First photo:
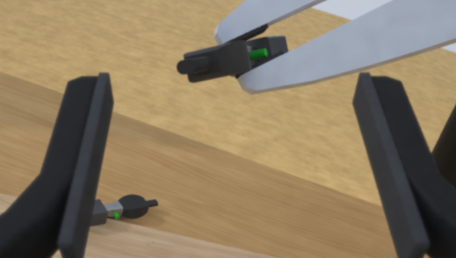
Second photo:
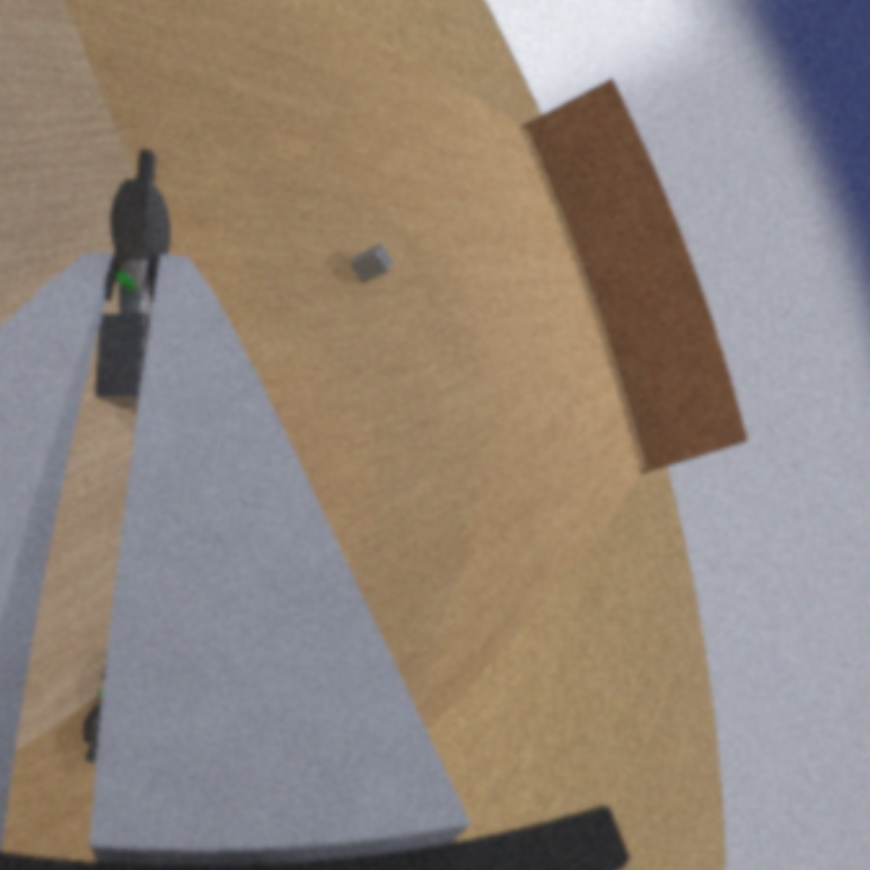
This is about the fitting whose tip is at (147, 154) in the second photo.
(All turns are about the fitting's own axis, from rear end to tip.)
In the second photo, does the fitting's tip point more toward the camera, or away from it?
away

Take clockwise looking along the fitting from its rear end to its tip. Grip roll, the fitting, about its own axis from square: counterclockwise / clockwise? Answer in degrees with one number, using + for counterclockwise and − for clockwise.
19

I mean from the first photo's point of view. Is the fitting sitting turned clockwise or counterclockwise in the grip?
clockwise

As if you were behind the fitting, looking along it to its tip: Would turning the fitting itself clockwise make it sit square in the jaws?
yes
